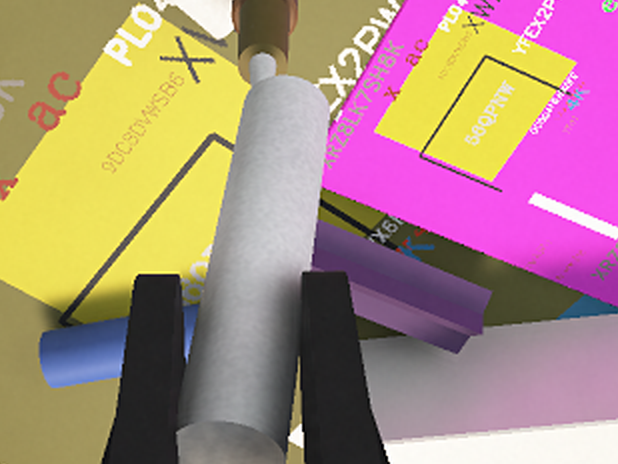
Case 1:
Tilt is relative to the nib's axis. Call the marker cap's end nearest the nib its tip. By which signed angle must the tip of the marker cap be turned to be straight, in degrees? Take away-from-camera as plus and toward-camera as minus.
+8°
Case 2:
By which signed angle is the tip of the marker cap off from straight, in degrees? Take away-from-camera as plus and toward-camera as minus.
-8°
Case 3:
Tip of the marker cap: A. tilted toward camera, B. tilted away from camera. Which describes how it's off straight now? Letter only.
A
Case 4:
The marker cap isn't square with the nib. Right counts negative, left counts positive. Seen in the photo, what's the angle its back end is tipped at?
6°
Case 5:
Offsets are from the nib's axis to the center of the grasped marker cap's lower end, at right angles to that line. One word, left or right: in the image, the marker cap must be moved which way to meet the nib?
left
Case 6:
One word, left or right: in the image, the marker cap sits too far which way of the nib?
right
